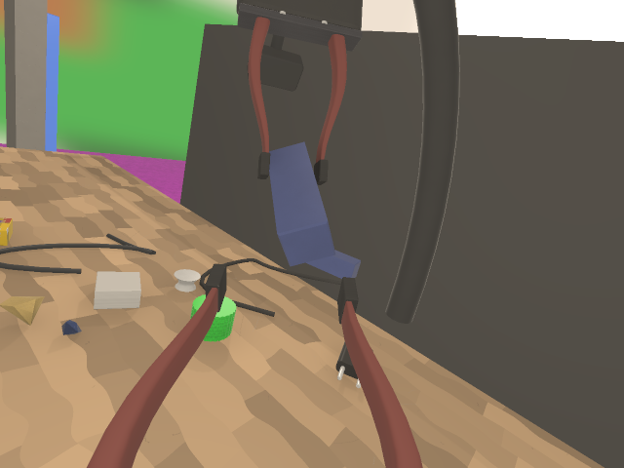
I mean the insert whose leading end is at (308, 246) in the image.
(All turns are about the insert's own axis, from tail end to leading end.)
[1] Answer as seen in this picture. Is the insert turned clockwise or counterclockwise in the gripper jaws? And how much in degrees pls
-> Counterclockwise, 25°
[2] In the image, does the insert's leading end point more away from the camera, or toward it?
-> Toward
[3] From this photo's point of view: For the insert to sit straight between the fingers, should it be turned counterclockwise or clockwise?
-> Clockwise
